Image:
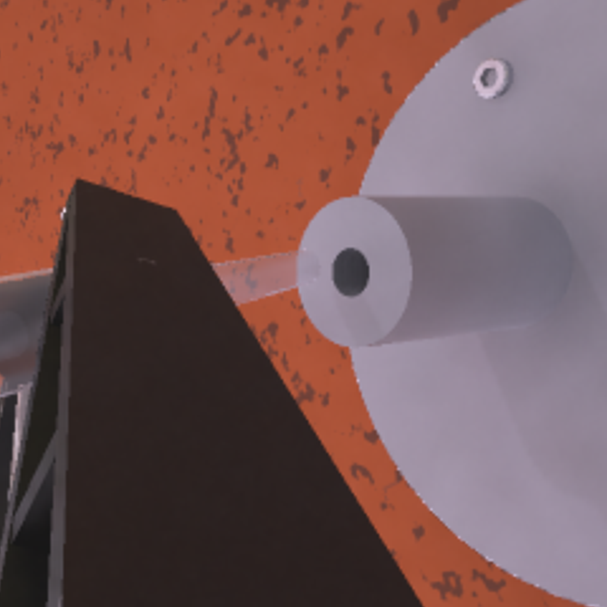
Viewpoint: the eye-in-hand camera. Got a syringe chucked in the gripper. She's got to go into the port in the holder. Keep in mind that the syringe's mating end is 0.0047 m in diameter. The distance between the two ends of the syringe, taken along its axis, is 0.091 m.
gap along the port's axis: 4.5 mm
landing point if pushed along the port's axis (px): [334, 265]
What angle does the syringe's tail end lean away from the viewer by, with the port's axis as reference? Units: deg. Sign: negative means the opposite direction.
-11
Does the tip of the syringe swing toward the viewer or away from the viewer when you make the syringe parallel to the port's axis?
toward
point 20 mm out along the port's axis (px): [209, 281]
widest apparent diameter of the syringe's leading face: 34 px
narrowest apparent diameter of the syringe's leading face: 29 px
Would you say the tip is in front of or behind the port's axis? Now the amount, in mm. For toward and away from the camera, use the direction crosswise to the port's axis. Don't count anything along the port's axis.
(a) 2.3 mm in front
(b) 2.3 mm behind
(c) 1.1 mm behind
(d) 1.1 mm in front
b
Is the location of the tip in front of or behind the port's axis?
behind
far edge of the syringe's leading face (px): [291, 267]
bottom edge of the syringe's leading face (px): [307, 283]
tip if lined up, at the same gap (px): [321, 274]
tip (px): [305, 266]
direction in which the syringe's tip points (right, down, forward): [0.72, -0.18, 0.67]
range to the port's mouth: 10.9 cm
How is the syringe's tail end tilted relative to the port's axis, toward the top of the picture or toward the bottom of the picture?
down
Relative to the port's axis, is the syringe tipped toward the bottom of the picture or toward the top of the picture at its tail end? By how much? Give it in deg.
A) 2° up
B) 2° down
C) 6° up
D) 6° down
D
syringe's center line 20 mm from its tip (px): [188, 293]
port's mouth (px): [350, 272]
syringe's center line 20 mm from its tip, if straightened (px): [159, 274]
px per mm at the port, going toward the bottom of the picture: 9.0
